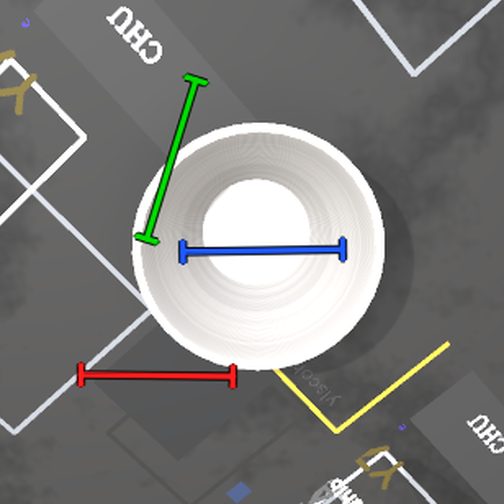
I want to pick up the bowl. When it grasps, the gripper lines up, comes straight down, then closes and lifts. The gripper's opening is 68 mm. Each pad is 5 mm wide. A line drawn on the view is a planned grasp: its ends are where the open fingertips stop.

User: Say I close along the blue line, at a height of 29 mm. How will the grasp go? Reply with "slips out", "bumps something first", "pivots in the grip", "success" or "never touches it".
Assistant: bumps something first
